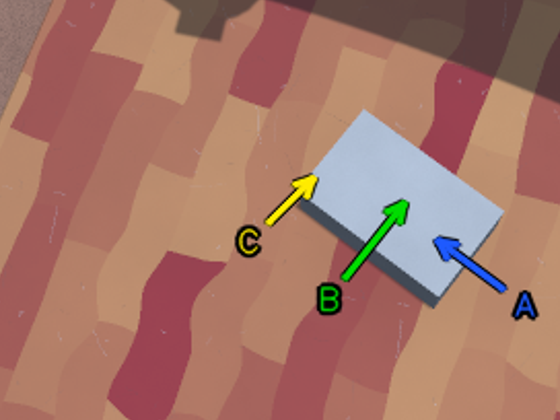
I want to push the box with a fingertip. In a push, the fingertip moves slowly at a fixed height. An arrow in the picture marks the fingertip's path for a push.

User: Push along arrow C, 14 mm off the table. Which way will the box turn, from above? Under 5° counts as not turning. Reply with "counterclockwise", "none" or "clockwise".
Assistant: clockwise
